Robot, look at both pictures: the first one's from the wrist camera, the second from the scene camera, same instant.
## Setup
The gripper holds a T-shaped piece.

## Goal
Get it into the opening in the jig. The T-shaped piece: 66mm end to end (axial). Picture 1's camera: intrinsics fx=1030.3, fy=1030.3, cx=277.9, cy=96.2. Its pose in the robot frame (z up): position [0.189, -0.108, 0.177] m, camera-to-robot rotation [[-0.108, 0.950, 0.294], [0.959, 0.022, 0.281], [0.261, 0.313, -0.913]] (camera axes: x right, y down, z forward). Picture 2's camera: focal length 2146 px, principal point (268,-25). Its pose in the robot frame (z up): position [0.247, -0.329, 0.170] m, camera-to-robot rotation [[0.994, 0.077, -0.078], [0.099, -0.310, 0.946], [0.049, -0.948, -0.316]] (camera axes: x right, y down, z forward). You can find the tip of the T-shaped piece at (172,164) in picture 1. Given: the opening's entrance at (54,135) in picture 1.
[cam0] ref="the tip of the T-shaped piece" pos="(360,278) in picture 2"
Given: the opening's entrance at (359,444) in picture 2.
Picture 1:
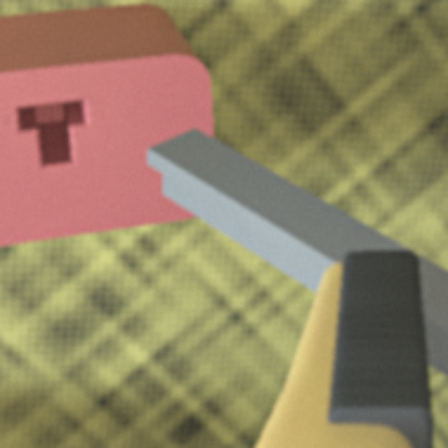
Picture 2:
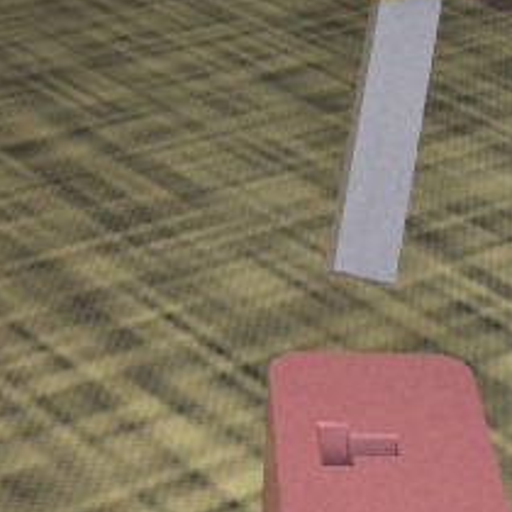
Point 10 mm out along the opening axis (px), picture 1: (59,160)
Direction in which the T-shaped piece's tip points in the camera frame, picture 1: [-0.71, -0.36, 0.60]
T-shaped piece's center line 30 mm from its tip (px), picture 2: (399,49)
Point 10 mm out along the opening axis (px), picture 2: (364,371)
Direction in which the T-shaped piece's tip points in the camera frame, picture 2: [-0.18, 0.96, -0.22]
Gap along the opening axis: 15.3 mm
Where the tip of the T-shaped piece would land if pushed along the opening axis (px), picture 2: (353,384)
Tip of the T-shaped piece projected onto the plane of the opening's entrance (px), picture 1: (154,125)
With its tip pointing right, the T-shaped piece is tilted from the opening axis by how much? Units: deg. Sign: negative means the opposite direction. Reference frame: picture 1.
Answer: -28
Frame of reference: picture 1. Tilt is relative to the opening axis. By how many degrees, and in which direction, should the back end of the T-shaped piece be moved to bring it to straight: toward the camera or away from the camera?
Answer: 17°, toward the camera
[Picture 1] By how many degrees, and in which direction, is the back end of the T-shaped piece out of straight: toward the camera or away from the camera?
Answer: 17°, away from the camera
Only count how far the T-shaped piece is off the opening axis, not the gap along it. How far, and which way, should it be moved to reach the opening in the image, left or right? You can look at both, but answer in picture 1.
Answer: 14.3 mm left
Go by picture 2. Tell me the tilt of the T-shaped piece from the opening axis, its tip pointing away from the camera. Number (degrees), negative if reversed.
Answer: -32
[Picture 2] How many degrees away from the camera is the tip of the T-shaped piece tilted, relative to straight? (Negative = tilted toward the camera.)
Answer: -32°
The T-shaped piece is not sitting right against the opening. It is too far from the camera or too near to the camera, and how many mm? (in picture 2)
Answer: Too far from the camera, by 14.6 mm.
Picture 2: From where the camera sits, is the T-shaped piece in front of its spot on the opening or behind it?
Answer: behind
